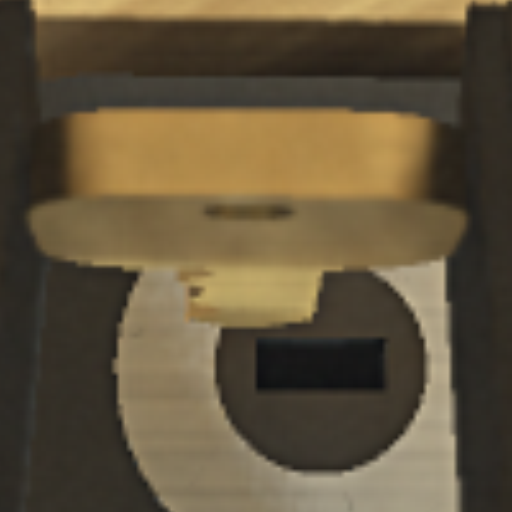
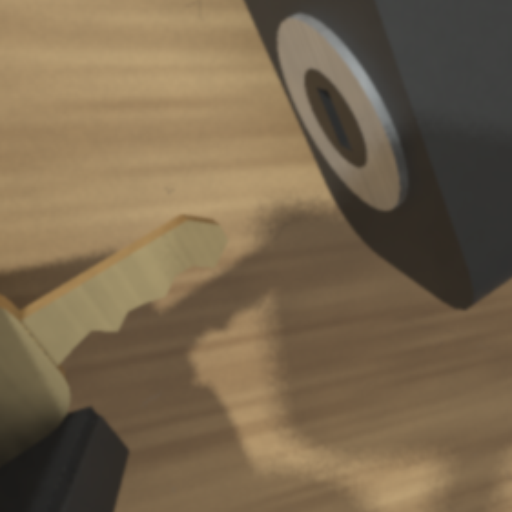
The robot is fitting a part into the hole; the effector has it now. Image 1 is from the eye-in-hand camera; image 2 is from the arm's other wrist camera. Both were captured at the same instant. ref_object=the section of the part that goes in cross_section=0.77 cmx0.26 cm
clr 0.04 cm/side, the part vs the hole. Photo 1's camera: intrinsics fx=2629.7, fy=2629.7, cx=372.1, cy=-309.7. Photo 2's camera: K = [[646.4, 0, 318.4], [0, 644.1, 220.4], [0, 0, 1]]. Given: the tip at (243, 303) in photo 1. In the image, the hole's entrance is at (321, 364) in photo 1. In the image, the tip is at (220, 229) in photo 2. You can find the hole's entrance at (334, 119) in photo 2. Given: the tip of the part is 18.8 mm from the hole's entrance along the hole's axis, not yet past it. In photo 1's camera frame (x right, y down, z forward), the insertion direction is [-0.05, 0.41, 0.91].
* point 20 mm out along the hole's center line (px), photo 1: (331, 302)
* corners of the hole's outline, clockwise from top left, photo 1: (255, 337), (386, 338), (386, 391), (254, 391)
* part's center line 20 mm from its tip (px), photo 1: (246, 244)
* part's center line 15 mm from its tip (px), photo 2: (109, 298)
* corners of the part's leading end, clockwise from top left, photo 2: (212, 218), (219, 225), (228, 240), (221, 233)
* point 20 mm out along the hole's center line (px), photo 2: (193, 201)
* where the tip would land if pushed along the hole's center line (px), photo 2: (348, 153)
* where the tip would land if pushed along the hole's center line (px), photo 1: (243, 361)
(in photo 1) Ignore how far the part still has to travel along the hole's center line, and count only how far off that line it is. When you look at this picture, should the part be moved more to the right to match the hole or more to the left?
right
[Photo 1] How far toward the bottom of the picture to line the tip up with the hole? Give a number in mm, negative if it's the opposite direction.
0
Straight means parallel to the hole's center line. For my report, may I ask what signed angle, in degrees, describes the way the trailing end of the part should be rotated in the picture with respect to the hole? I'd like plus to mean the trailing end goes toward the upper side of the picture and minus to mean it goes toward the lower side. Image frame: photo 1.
+3°
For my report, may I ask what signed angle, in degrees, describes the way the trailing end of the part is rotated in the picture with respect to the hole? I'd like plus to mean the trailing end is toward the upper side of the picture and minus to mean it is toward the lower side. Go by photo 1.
-3°
